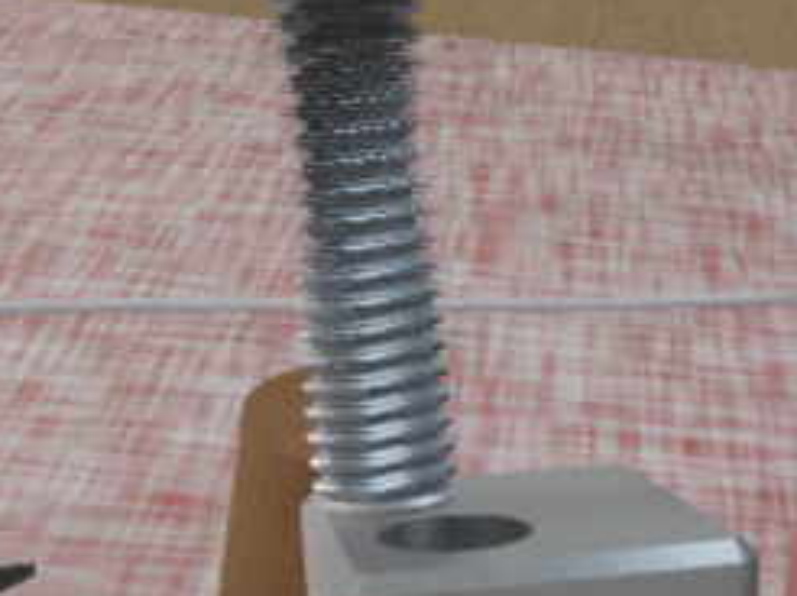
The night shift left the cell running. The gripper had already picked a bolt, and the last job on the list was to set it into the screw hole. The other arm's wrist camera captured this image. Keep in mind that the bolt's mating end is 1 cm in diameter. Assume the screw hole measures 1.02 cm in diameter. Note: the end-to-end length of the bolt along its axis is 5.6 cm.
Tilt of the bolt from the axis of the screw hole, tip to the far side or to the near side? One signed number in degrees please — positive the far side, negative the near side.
1
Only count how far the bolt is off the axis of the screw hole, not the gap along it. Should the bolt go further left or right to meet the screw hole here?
right
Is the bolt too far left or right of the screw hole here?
left
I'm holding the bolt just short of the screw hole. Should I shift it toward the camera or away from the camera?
I should shift it toward the camera.
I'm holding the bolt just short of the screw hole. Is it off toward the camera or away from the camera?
It's off away from the camera.
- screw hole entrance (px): (455, 532)
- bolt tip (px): (388, 500)
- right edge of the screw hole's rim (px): (533, 528)
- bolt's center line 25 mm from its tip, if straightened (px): (359, 100)
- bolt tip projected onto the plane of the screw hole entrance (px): (389, 519)
